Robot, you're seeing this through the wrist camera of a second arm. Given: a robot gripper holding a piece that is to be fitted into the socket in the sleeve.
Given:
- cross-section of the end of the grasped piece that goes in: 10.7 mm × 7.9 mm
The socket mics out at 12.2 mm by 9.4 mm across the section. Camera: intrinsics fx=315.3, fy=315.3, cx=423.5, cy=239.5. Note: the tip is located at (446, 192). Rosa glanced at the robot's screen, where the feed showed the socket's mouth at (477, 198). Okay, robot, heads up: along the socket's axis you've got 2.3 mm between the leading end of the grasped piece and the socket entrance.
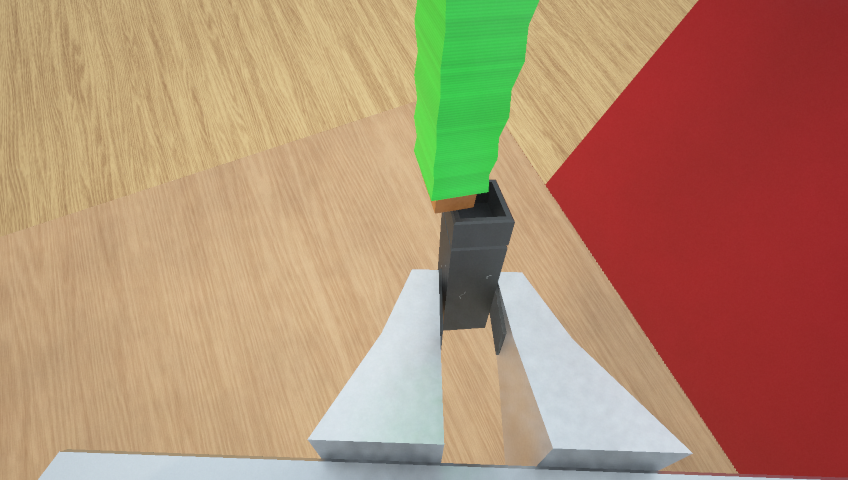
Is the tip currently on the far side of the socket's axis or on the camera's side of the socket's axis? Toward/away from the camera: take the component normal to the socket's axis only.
camera's side

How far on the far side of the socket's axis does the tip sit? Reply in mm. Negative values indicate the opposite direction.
-2

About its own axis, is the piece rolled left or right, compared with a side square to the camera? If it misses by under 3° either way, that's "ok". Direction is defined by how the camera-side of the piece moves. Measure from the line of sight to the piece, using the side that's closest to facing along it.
right

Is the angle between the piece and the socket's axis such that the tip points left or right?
left

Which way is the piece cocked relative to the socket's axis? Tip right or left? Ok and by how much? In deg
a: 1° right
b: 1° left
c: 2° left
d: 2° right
c

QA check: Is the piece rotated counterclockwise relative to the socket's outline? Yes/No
Yes

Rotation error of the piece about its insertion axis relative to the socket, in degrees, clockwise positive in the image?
-9

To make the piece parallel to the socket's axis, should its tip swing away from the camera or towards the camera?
towards

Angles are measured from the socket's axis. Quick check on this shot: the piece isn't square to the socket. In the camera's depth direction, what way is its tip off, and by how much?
Away from the camera, 10°
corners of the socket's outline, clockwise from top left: (450, 183), (491, 181), (506, 216), (459, 218)
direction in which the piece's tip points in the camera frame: [-0.03, 0.58, 0.81]
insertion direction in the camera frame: [-0.01, 0.72, 0.70]
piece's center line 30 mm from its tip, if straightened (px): (460, 13)
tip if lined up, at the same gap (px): (478, 189)
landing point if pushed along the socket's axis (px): (445, 201)
